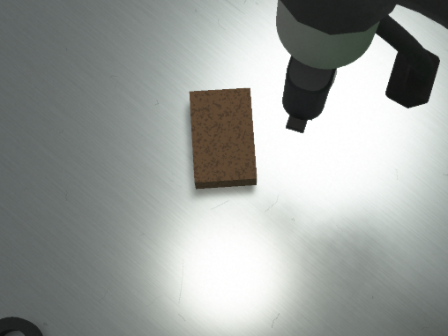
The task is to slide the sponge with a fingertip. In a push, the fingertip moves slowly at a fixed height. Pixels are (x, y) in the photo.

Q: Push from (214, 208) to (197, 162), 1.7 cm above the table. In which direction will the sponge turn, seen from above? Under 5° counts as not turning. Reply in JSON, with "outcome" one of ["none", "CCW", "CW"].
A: {"outcome": "CW"}
